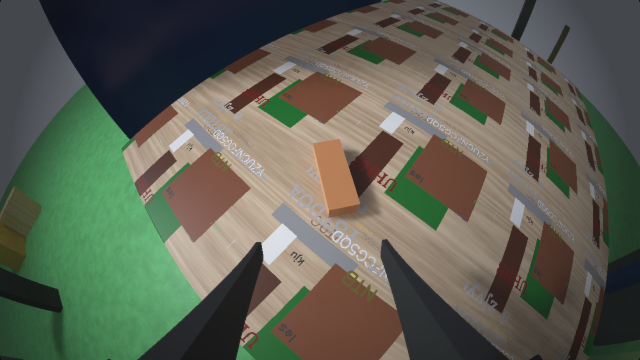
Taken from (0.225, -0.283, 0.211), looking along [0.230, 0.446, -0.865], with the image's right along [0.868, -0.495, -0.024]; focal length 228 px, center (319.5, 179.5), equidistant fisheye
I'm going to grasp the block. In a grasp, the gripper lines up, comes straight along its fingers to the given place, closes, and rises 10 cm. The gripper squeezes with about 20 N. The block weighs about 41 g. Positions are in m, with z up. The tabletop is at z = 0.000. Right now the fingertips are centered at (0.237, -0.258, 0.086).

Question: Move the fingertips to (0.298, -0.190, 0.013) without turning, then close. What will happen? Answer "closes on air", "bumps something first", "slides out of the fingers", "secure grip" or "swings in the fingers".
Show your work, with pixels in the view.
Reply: Open fingertips: (308, 178) and (374, 176)
Their height above the table: 0.013 m
Way in: clear.
The fingers overlap it by 0.015 m from their tips.
Width at the pads: 0.033 m
Once gripped, the pads press on it about 5° from head-on.
Weight: about 41 g
Center of mass: (334, 176)
The pads can hold that.
Answer: secure grip
